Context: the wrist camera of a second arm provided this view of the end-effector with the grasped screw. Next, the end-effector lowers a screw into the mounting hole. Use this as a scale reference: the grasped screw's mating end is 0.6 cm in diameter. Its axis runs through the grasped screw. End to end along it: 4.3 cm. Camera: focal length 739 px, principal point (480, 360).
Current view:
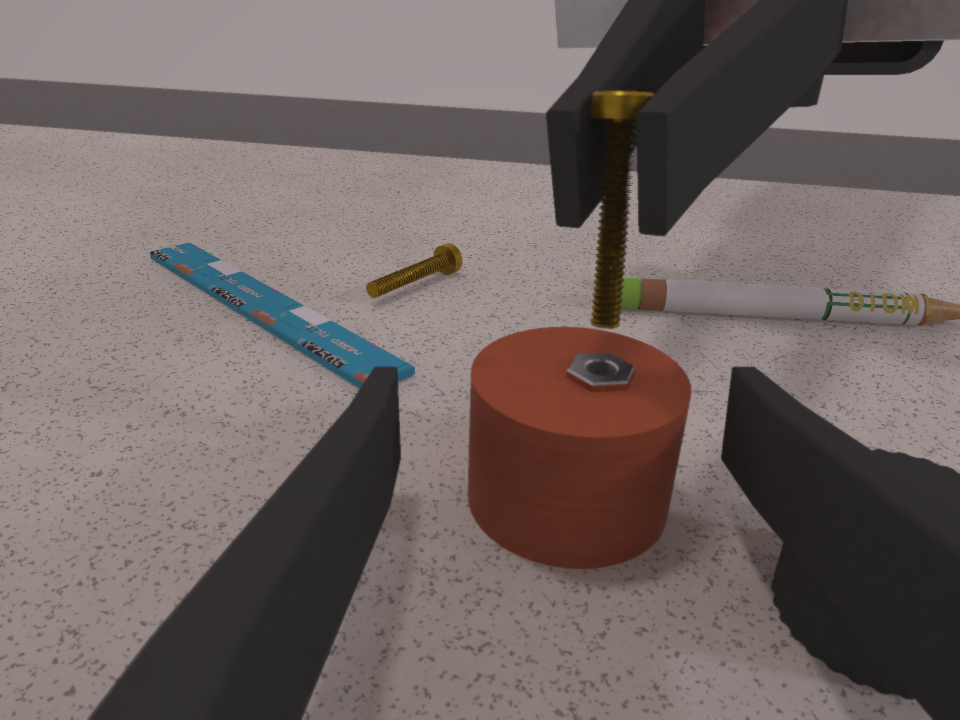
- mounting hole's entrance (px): (601, 367)
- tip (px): (605, 325)
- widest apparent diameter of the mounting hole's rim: 31 px
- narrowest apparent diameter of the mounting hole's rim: 15 px
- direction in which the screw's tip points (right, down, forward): [-0.03, 0.95, 0.31]
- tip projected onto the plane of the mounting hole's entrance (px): (599, 374)
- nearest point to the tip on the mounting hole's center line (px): (607, 318)
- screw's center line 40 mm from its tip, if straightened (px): (631, 112)
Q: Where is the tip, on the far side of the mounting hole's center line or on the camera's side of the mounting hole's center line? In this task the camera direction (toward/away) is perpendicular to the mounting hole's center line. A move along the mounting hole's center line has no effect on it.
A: camera's side
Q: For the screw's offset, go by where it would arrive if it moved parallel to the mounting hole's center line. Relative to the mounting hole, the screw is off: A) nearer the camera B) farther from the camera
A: A
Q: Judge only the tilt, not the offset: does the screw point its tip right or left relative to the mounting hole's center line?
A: right
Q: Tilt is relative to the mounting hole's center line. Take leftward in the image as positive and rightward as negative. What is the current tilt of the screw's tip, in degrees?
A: -2°
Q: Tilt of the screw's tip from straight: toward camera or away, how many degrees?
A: Toward, 11°
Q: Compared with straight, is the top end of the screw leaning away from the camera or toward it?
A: Away
